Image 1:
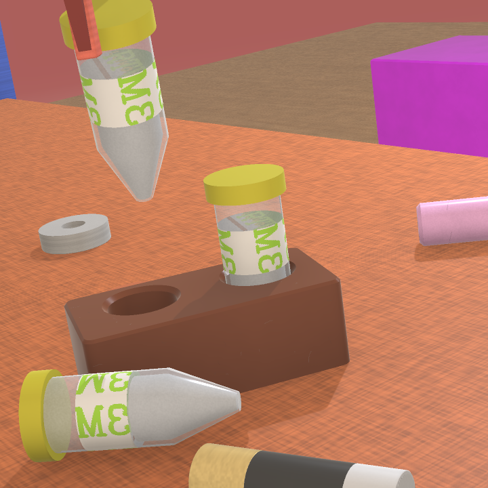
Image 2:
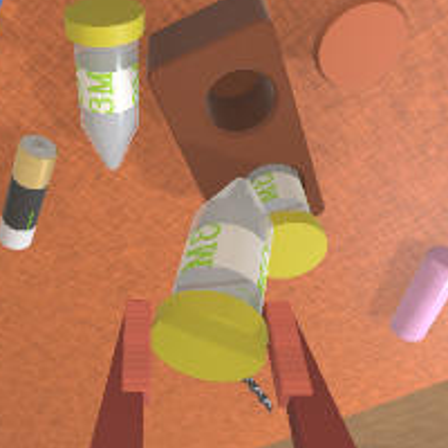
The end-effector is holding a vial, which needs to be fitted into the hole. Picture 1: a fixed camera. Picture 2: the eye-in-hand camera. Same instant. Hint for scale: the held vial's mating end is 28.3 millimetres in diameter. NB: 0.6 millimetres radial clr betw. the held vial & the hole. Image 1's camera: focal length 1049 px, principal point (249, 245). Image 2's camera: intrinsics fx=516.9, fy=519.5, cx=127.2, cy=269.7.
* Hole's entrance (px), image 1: (141, 299)
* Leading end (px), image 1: (144, 197)
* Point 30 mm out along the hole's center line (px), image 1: (129, 231)
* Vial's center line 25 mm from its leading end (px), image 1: (132, 141)
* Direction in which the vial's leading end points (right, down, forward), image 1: [0.12, 0.84, 0.53]
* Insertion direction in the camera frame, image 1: [0.14, 0.94, 0.31]
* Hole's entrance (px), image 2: (239, 104)
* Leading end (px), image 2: (241, 185)
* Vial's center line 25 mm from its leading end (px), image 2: (232, 228)
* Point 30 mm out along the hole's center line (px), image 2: (248, 142)
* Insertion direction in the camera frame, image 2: [0.03, -0.72, 0.69]
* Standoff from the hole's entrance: 44.5 mm
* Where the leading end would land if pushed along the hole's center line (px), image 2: (229, 124)
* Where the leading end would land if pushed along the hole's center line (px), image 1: (162, 300)
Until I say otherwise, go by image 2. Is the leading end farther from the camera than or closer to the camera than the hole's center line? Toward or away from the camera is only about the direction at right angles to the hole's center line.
Farther
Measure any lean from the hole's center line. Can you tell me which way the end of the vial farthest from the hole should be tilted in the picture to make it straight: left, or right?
Right
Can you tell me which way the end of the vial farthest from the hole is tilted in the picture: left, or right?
Left
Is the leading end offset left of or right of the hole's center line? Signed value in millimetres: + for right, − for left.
-6.1
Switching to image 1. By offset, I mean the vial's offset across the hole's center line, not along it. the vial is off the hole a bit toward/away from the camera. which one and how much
toward, 5.7 mm
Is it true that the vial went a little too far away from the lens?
No
